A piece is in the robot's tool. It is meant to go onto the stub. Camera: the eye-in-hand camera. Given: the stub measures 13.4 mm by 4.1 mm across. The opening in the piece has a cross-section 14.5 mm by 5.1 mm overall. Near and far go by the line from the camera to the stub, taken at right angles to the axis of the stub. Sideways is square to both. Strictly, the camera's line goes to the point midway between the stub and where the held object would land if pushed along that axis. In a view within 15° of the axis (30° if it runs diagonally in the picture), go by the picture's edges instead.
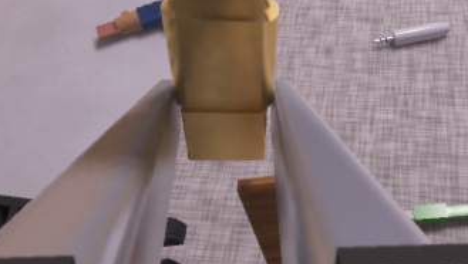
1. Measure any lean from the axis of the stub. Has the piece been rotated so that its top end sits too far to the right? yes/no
yes
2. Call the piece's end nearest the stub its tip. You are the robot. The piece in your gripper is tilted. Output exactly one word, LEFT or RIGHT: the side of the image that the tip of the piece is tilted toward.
LEFT
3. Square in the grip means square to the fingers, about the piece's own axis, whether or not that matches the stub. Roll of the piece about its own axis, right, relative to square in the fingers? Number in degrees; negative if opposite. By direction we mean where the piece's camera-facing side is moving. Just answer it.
-1
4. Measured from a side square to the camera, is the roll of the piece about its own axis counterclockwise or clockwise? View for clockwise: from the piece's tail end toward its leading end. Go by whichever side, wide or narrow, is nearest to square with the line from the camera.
Clockwise
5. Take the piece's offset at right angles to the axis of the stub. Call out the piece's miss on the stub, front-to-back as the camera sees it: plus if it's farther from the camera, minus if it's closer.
+5.4 mm
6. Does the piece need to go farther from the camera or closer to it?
Closer to the camera, by 5.4 mm.
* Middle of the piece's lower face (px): x=227, y=144
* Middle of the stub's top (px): x=259, y=181
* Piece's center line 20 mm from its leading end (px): x=224, y=94
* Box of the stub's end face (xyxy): [240, 175, 280, 186]
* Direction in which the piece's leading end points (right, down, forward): [-0.09, 0.60, 0.79]
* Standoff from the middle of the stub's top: 13.9 mm
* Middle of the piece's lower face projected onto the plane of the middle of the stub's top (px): x=237, y=172
